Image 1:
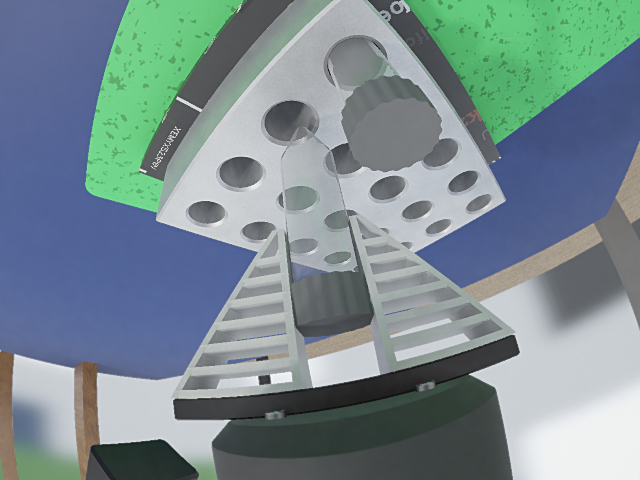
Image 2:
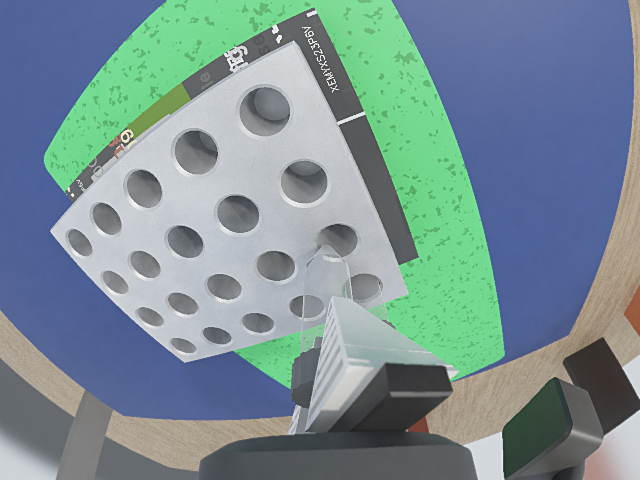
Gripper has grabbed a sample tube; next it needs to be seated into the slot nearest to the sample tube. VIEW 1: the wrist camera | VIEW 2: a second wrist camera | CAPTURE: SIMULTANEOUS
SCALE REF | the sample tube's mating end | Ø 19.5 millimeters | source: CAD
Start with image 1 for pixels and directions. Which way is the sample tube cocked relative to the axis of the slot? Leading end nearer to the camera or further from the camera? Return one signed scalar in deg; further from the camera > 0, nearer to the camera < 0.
-2
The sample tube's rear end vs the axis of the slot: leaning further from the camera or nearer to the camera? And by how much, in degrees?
further, 2°
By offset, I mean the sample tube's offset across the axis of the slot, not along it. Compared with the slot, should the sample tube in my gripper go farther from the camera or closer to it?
It should go closer to the camera.
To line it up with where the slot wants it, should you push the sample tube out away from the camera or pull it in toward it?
Pull in
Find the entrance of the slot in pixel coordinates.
(290, 124)
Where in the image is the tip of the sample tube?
(301, 131)
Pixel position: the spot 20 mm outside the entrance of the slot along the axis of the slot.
(295, 157)
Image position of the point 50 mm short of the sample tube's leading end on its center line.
(319, 238)
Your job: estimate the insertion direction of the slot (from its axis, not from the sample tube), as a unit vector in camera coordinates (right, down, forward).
[-0.17, -0.85, 0.49]
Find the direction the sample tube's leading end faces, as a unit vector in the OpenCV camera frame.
[-0.16, -0.87, 0.47]
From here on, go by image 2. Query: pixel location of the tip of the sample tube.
(326, 248)
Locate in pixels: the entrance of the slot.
(337, 243)
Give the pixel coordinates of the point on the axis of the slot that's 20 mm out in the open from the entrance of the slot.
(340, 270)
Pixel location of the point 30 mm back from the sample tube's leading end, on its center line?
(327, 291)
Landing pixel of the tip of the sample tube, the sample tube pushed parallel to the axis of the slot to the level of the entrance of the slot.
(326, 248)
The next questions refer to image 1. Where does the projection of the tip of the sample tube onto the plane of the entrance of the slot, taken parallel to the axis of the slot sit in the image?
(301, 130)
